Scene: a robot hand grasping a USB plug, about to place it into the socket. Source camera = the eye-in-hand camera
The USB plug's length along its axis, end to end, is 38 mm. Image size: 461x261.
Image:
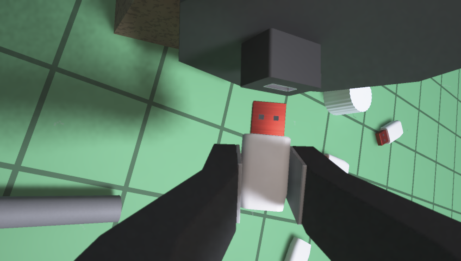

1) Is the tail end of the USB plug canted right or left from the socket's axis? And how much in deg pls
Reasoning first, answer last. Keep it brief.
Leading end at (269, 102)
30 mm back along its center line: (262, 185)
If it were straight, that would be at (267, 186)
The difference has a component of 5.1 px left
At about 2.83 px/mm, that's 5.1 / 2.83 = 1.8 mm
Its tail end leans asin(1.8 / 30) = 3° that way, so its leading end points right
Answer: 3 deg left
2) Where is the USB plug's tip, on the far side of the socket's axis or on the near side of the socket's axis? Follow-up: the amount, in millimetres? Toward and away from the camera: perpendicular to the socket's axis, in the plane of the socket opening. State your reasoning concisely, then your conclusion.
Leading end at (269, 102), socket at (280, 87)
Gap along the axis ≈ 6.7 mm
Pushed straight in, it lands at (269, 85)
Its miss has a component of 2.8 px to the near side
Scale that way ≈ 0.66 px/mm
Offset = 2.8 / 0.66 = 4.2 mm
Answer: 4.2 mm to the near side
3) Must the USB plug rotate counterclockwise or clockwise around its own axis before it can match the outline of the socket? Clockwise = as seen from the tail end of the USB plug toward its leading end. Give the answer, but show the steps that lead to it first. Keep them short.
Across its leading end, its midline runs from (252, 101) to (285, 104)
Matched to the socket, that would run from (256, 100) to (281, 105)
So it's rolled about 32° counterclockwise
Answer: clockwise
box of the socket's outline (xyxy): [263, 83, 296, 91]
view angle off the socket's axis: 76 deg
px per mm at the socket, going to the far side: 0.6
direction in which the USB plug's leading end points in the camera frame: [0.09, -0.99, 0.08]
